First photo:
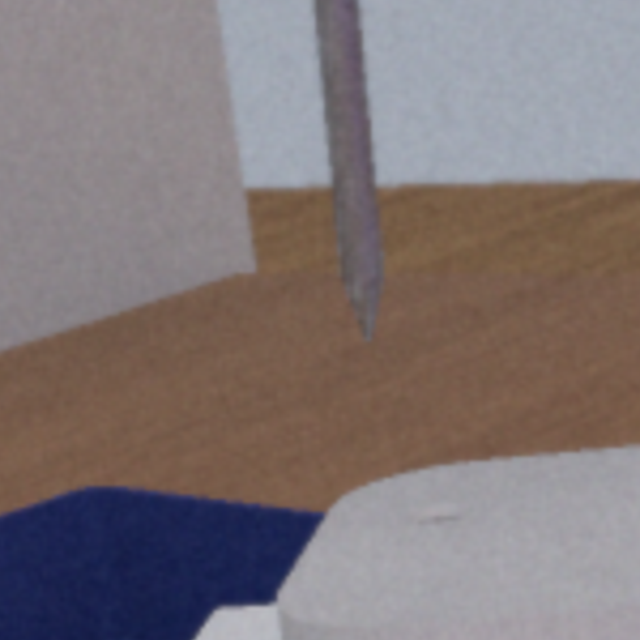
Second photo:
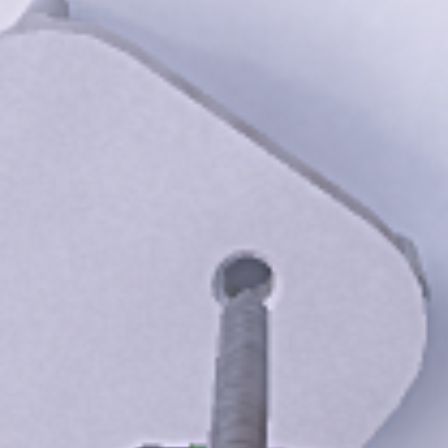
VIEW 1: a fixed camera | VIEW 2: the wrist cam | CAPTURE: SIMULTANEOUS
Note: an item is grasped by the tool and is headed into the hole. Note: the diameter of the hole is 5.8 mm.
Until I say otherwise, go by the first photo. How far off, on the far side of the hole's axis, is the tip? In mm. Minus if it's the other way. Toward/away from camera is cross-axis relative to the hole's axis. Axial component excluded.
-2.7

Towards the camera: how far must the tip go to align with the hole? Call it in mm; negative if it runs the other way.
-2.7

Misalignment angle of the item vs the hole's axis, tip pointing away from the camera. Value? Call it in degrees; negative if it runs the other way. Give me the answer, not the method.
0

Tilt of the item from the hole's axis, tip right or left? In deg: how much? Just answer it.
left, 2 degrees

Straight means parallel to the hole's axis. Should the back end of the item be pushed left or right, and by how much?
Left, 2°

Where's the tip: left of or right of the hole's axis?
left
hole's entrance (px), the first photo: x=438, y=513
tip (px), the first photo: x=368, y=340
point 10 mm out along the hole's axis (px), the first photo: x=426, y=425
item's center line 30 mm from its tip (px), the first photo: x=342, y=63
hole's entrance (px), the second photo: x=248, y=284
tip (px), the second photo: x=246, y=293
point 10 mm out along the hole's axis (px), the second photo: x=248, y=312
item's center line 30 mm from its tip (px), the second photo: x=239, y=414
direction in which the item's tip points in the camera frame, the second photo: [0.15, -0.40, 0.90]
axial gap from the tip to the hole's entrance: 20.9 mm
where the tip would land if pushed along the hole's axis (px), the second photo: x=246, y=235
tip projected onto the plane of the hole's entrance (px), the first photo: x=394, y=525
